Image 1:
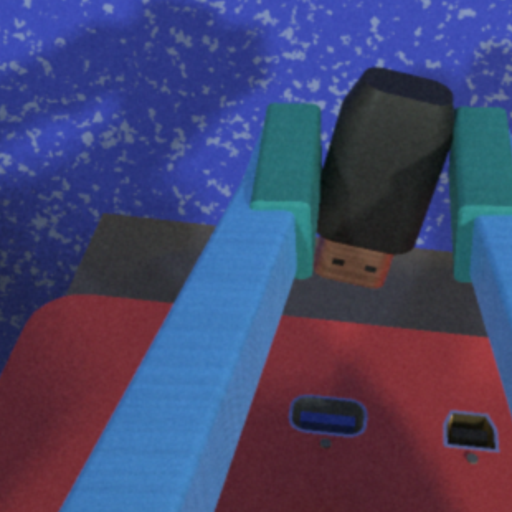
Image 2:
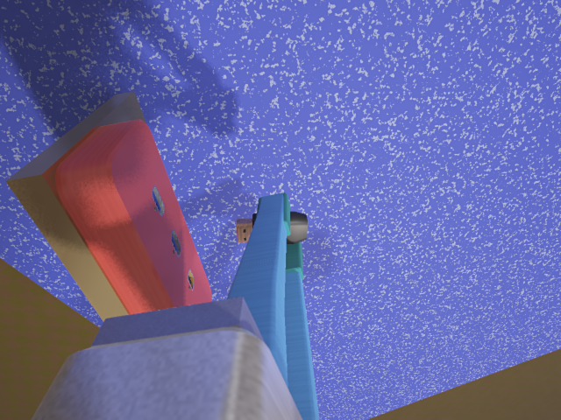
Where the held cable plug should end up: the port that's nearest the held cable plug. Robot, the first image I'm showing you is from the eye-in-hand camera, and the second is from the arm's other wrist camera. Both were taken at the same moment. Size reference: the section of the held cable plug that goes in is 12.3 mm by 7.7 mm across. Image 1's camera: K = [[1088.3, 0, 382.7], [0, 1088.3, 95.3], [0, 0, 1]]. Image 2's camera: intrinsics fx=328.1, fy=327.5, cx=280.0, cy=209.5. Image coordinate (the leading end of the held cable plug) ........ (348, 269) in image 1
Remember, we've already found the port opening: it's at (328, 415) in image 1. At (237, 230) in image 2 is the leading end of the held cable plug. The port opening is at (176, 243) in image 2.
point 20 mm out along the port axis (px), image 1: (339, 328)
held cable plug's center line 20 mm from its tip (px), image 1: (380, 172)
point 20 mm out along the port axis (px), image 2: (214, 235)
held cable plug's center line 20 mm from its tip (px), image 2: (275, 228)
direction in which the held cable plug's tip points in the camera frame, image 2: [-0.99, 0.05, -0.09]
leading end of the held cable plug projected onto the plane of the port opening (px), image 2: (176, 242)
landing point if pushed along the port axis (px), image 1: (330, 411)
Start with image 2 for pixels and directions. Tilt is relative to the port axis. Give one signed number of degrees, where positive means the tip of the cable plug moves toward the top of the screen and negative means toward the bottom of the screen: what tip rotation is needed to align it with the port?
-8
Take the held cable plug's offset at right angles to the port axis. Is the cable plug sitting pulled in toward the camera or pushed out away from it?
Pushed out away from the camera, 1.2 mm.
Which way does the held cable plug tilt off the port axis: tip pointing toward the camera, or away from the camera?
toward
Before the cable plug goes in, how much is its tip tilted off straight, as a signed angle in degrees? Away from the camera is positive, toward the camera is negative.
-5°
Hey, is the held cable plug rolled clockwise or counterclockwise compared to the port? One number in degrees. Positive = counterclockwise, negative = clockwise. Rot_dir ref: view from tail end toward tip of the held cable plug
+2
